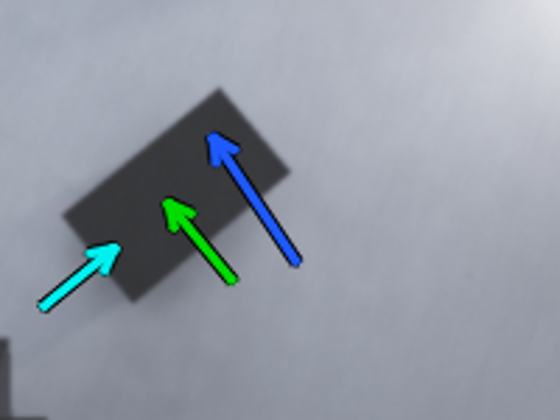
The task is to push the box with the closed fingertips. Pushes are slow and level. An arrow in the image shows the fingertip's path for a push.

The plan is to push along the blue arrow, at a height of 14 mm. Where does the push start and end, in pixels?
From (296, 261) to (213, 137)

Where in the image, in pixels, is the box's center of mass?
(171, 200)

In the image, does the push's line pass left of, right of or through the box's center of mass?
Right of it

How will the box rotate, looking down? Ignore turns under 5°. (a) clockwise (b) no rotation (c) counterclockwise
c
